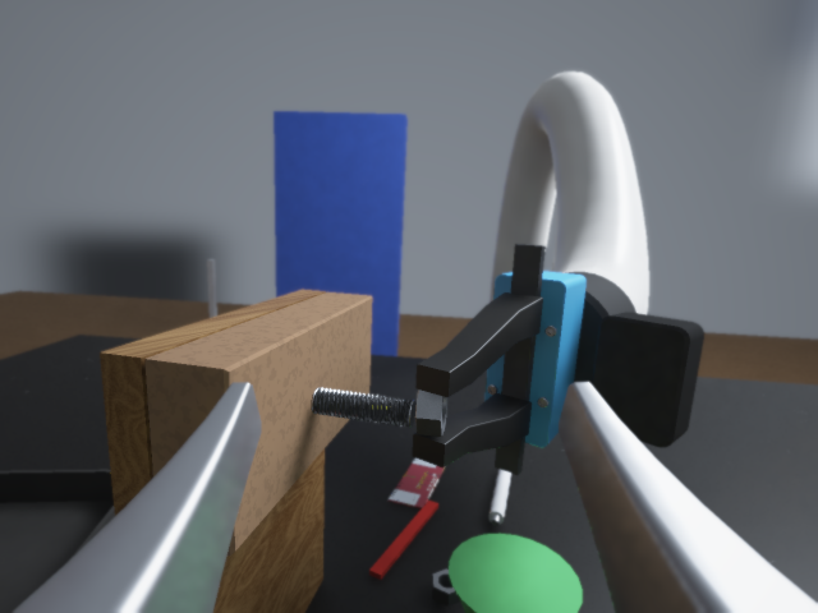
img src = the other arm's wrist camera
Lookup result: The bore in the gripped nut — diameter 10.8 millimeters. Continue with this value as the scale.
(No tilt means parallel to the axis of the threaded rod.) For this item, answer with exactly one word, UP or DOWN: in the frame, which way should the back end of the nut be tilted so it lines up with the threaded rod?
DOWN

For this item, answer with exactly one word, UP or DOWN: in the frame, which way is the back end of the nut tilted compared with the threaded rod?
UP

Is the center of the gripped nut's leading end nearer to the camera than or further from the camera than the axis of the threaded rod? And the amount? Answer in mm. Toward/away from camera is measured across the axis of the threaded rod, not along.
Can't tell exactly from this view: probably between 2 mm nearer and 9 mm further. A closer look or another angle would help.

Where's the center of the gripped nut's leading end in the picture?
(420, 407)

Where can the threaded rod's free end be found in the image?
(413, 414)

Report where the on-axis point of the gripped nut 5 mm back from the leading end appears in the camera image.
(434, 408)

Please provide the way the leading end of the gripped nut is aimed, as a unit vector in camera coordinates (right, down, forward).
[-0.97, -0.05, 0.22]

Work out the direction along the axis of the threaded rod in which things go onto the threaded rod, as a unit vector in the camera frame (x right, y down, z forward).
[-0.97, -0.09, 0.23]

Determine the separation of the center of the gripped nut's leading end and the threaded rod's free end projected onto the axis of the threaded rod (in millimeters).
2

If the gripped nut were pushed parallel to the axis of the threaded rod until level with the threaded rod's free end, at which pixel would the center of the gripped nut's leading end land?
(413, 406)

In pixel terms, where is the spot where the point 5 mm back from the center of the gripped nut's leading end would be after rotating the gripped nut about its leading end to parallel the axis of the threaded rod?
(434, 409)
